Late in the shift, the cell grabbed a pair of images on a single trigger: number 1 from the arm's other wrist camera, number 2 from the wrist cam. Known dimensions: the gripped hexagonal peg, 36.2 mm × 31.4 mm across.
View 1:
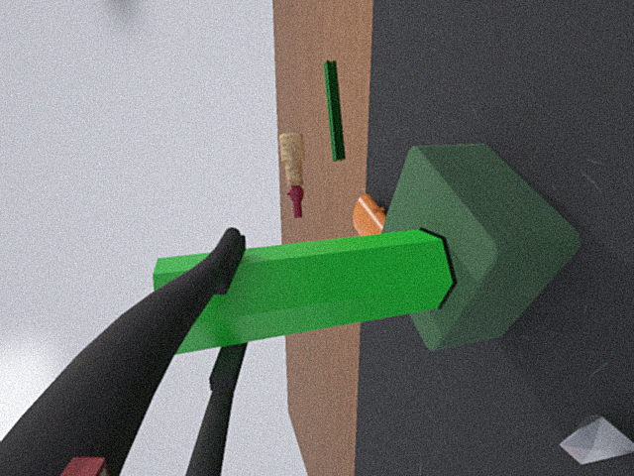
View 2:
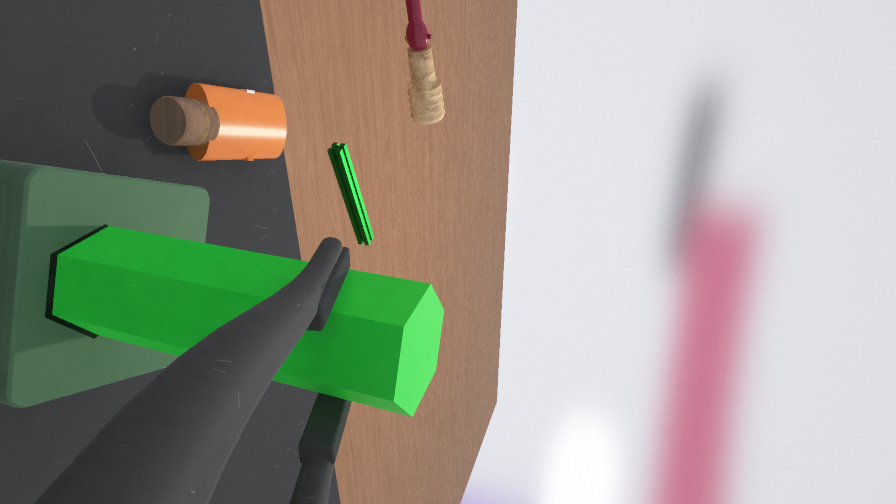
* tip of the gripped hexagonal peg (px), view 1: (427, 268)
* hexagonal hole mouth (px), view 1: (430, 267)
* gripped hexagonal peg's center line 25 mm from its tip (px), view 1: (376, 275)
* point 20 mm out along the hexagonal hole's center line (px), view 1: (390, 273)
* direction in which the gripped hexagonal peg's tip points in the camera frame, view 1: [0.96, -0.10, 0.28]
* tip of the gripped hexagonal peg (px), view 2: (103, 280)
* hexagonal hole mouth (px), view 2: (99, 281)
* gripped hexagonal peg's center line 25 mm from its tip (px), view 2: (163, 294)
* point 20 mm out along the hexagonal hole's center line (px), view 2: (147, 292)
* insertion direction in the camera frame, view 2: [-0.95, -0.15, 0.29]
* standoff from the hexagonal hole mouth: 1.4 mm
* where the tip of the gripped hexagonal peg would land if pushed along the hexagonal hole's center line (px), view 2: (100, 280)
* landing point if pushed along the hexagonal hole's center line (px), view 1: (429, 267)

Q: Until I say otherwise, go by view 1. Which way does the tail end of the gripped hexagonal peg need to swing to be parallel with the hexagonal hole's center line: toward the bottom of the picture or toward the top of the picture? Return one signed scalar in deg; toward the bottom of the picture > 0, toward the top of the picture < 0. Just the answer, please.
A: 0
